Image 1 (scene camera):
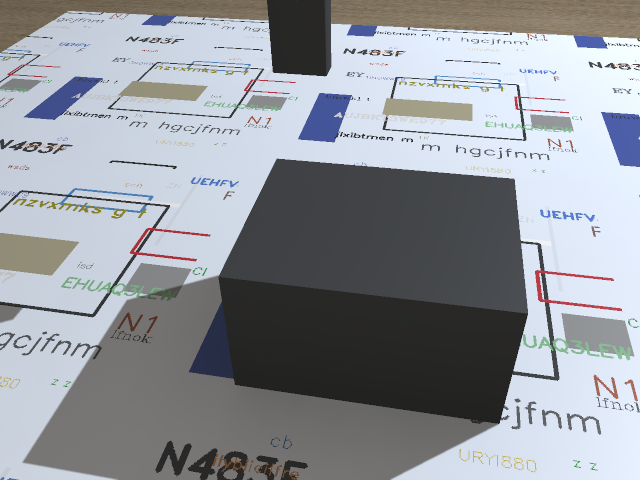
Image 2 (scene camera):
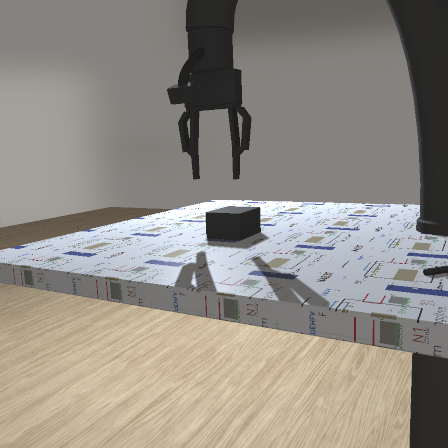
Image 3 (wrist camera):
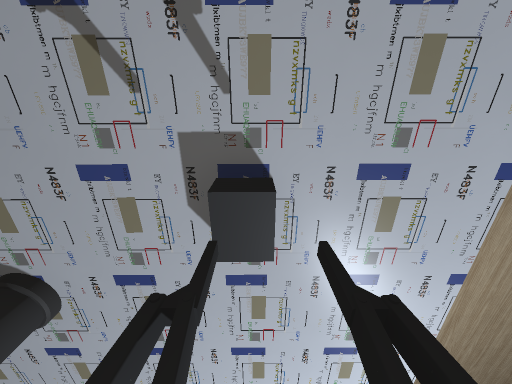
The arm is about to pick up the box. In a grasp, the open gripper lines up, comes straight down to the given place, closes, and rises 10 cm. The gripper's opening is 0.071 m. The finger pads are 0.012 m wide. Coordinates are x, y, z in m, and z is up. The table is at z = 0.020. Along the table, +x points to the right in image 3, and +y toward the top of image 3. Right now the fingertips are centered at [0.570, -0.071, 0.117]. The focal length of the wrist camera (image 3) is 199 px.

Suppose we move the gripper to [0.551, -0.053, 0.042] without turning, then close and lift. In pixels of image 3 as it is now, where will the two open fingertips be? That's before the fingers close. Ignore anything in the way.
[210, 187] and [279, 188]

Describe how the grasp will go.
It's held firmly, and lifts cleanly.

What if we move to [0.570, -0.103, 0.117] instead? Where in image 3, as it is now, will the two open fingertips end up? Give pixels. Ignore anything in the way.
[220, 282] and [313, 282]

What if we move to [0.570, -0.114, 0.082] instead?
[227, 262] and [302, 262]

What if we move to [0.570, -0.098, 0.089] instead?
[225, 253] and [305, 253]

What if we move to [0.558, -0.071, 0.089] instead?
[209, 227] and [294, 227]
